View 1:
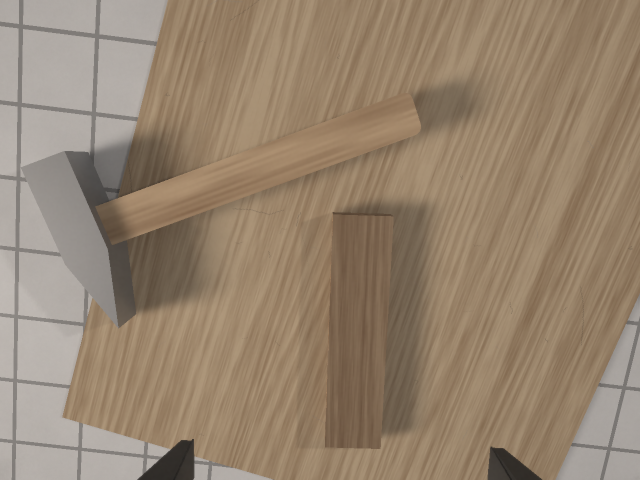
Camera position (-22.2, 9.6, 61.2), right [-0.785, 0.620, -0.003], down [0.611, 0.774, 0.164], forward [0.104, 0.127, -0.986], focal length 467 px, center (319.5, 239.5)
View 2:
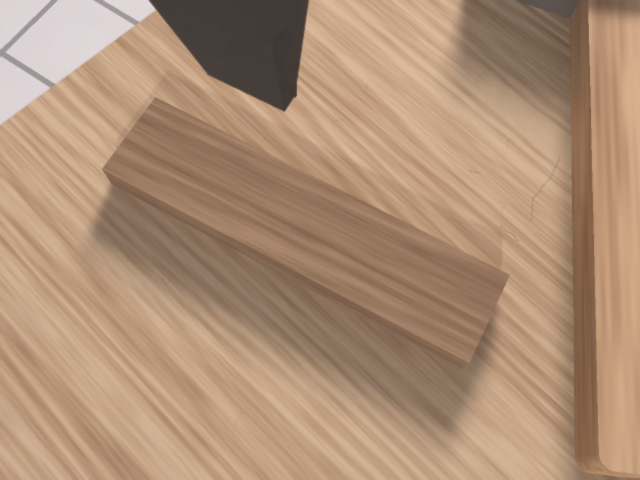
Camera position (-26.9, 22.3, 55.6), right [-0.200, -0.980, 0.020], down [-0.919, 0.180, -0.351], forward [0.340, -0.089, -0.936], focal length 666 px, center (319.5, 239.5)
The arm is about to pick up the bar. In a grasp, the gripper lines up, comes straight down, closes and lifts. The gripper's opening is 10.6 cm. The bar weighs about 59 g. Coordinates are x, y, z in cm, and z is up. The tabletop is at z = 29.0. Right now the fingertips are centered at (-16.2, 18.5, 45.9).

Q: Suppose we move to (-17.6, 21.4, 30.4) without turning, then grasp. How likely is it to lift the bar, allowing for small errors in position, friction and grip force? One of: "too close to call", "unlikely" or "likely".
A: too close to call
